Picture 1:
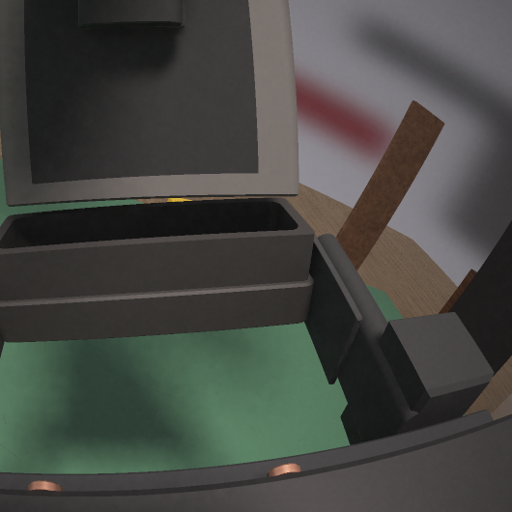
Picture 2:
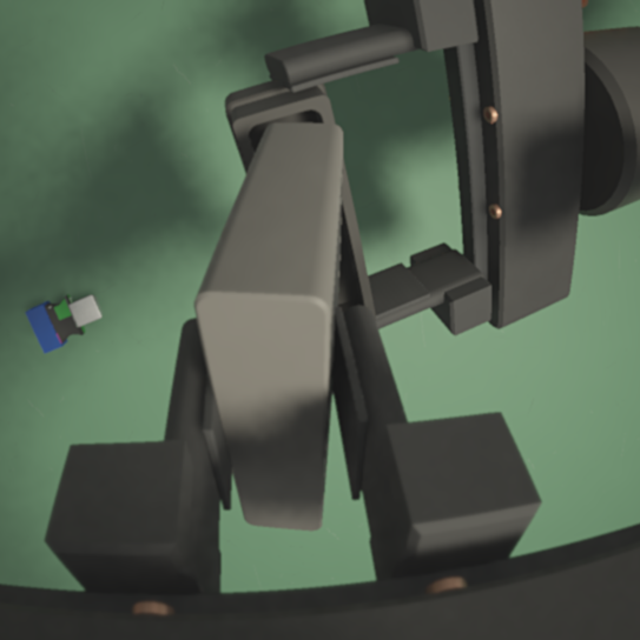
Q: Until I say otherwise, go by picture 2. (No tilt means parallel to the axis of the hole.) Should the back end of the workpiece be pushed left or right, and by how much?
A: Right, 15°
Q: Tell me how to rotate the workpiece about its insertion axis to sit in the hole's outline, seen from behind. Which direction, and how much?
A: Counterclockwise, 13 degrees
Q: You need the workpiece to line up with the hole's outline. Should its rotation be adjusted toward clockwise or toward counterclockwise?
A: It should be adjusted toward counterclockwise.
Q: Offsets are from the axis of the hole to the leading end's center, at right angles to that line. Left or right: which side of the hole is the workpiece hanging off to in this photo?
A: left
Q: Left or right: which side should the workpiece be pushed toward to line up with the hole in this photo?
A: right
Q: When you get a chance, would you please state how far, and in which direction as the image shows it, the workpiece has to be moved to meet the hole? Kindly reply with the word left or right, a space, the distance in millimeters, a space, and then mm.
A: right 3 mm
